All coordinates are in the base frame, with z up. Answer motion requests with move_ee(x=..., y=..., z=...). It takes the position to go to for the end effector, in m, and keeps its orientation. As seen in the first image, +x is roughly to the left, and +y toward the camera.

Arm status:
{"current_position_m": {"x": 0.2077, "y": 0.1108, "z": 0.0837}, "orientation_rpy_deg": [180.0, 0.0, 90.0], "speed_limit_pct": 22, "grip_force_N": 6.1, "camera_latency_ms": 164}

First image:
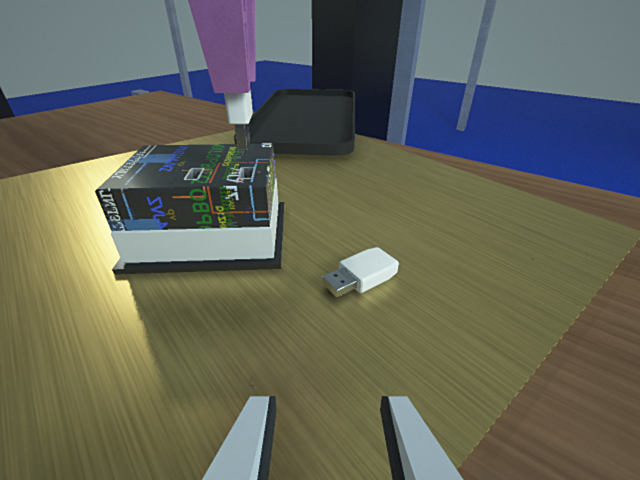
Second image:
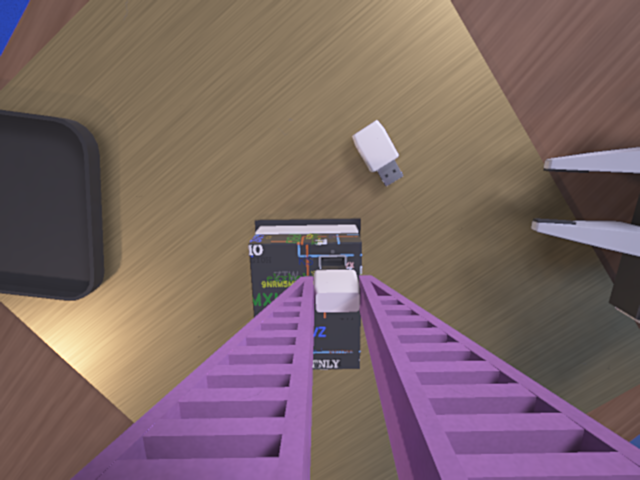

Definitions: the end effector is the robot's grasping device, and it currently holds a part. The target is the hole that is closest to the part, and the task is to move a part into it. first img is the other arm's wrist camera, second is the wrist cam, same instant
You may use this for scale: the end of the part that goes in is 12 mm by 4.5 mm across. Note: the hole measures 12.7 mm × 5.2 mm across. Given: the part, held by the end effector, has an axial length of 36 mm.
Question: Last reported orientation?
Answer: [180.0, 0.0, 90.0]
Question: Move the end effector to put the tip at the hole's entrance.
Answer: move_ee(x=0.2078, y=0.1109, z=0.0703)
